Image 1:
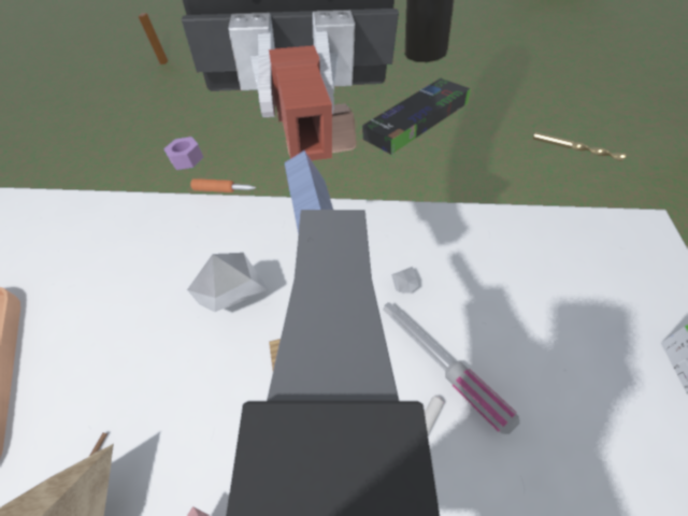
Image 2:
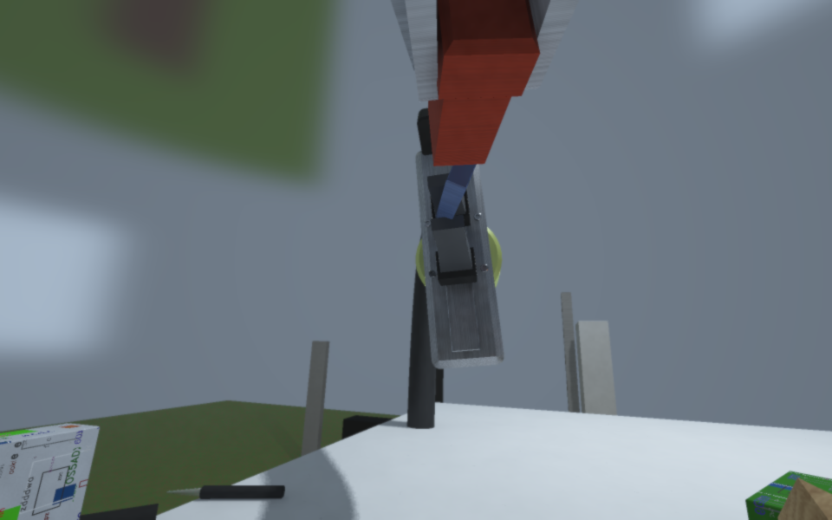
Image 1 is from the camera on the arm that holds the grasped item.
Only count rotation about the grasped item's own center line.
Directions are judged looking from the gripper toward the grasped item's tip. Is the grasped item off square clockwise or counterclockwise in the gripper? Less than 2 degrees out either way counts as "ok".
Counterclockwise

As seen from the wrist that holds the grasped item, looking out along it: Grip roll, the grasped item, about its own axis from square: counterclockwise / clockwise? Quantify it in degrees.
Counterclockwise, 26.6 degrees
